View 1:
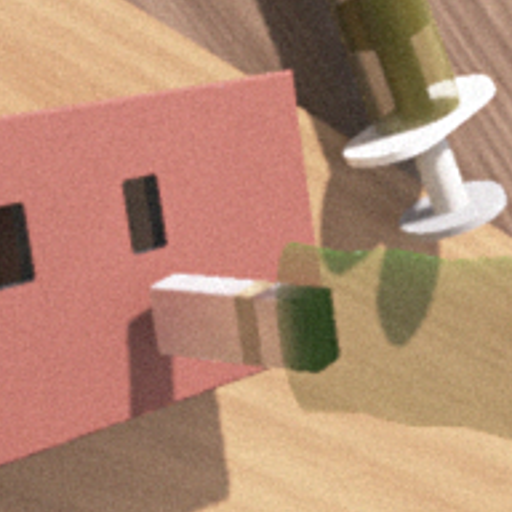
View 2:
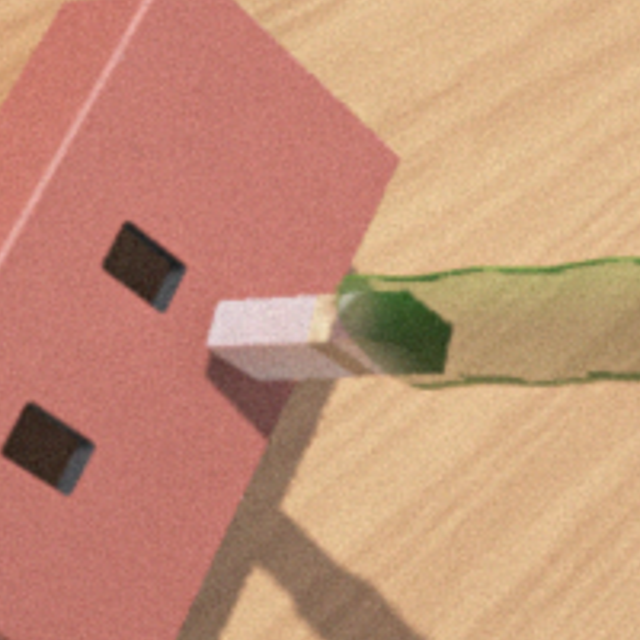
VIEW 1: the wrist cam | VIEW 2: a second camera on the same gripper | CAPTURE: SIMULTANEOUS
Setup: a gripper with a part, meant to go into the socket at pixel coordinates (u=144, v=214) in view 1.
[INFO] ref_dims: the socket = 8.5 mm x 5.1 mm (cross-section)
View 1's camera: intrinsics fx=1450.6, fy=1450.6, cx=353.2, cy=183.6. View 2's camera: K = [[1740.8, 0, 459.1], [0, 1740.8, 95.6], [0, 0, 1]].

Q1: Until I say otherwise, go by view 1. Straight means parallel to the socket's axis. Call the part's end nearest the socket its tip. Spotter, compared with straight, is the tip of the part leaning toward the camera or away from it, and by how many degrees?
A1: Toward the camera, 10°

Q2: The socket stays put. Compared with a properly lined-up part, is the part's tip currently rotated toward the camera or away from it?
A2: The tip is rotated 10° toward the camera.

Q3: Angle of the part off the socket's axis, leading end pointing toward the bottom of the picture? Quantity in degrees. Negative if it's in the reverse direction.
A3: -3

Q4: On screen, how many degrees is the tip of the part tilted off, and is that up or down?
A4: 3°, up

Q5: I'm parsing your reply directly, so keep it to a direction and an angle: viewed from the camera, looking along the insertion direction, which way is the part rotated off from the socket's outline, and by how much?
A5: counterclockwise 6°

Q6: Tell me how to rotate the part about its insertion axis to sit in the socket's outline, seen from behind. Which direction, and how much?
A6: Clockwise, 6 degrees

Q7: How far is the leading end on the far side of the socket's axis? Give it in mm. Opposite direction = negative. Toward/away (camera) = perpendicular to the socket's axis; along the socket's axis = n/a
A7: +1

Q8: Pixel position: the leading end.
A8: [166, 313]

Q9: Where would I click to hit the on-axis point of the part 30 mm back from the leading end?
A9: [401, 338]

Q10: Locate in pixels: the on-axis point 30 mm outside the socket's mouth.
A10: [341, 208]

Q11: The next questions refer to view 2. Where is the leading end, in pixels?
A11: [237, 341]

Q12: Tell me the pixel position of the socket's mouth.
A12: [145, 267]

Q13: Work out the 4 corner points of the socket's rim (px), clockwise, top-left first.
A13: [126, 217], [189, 266], [163, 316], [98, 267]

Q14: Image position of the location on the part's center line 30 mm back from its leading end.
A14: [516, 328]

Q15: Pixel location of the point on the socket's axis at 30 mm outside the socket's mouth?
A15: [381, 281]

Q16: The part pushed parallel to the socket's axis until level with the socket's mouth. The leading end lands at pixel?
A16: [219, 339]

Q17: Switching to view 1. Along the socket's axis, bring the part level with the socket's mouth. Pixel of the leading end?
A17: [151, 313]
